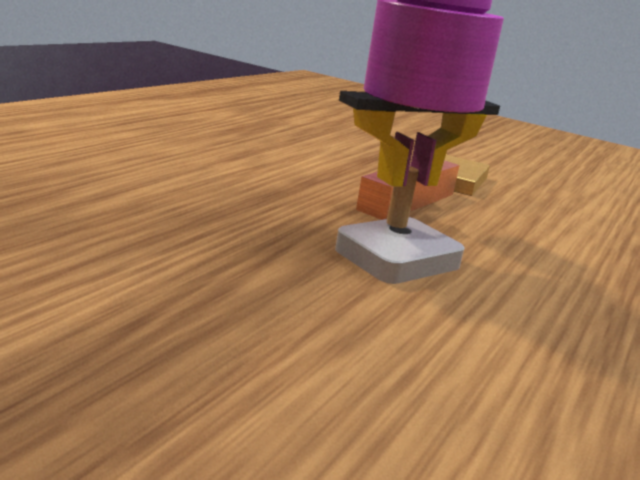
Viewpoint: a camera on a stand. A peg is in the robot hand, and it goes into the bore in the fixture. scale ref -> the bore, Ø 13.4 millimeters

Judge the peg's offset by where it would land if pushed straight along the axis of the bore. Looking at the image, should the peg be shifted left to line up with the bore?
No
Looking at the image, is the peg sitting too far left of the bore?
Yes
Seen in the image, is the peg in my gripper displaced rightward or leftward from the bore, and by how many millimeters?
Leftward, 3.0 mm
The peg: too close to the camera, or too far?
Too far
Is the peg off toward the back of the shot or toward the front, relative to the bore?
Toward the back
